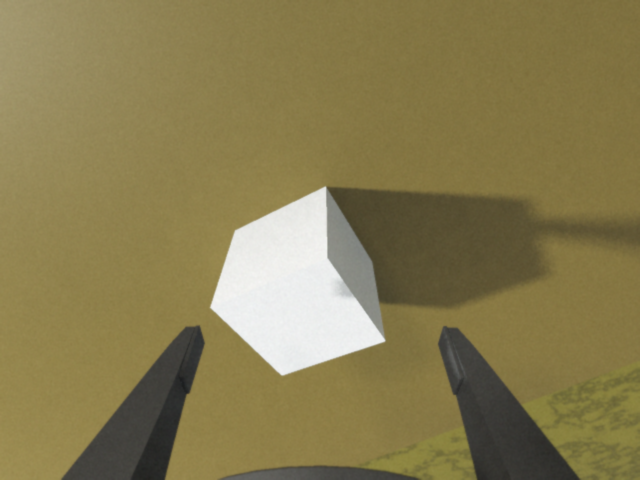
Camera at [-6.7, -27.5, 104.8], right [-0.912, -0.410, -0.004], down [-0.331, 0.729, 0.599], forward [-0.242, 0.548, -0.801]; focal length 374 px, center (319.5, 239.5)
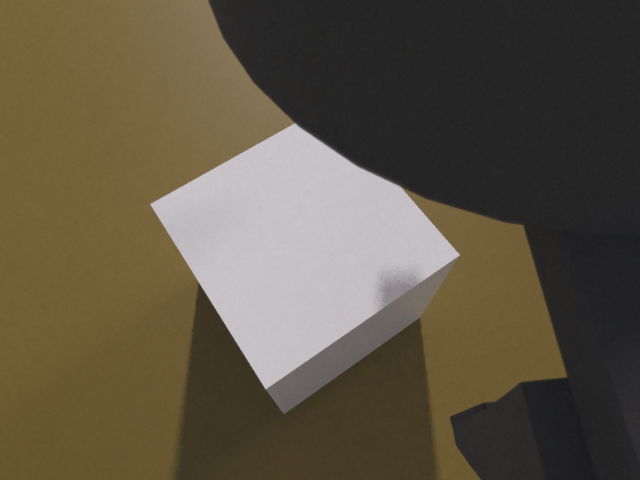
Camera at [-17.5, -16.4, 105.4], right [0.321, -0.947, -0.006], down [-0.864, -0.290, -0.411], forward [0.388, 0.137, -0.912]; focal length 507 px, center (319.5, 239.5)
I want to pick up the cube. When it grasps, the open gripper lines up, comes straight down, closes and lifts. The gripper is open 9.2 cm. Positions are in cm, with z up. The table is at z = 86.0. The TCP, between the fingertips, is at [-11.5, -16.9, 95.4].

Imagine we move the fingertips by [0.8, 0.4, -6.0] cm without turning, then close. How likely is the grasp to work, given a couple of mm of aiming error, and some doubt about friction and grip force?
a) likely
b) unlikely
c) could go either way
b

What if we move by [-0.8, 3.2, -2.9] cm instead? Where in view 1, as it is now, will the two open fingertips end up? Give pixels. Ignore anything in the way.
[218, 330] and [402, 331]

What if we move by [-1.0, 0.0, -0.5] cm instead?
[229, 330] and [456, 331]

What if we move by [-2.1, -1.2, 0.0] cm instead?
[264, 330] and [504, 331]

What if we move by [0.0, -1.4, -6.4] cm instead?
[241, 216] and [424, 216]
